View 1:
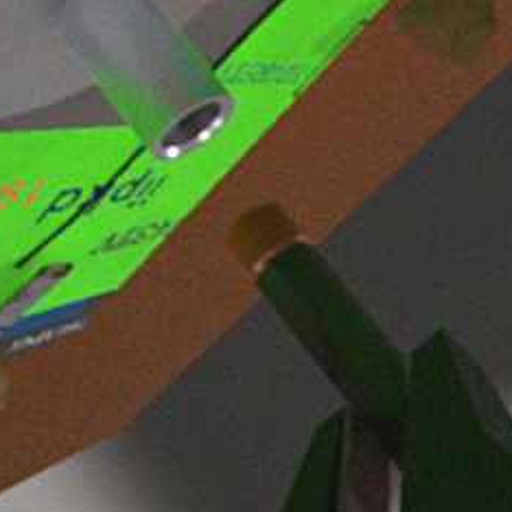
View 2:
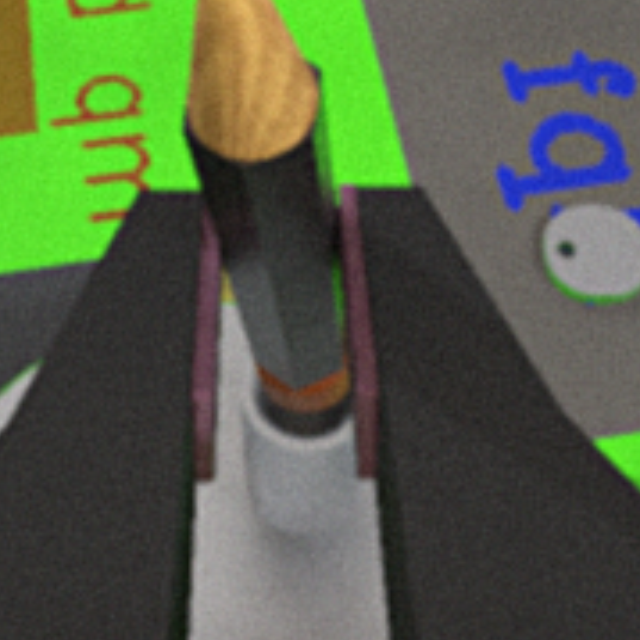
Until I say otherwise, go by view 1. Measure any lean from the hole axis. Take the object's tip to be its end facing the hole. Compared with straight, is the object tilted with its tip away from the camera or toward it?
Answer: It's tilted with its tip away from the camera.
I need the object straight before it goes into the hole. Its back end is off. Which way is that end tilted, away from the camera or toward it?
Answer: Toward the camera.
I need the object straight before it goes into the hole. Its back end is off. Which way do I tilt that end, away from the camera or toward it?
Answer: Away from the camera.
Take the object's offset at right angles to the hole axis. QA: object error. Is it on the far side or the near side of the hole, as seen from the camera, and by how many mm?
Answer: Near side, 6.8 mm
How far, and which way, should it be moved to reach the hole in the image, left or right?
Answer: 2.1 mm right
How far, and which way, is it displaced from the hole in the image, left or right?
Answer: 2.1 mm left
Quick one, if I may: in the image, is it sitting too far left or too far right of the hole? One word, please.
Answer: left
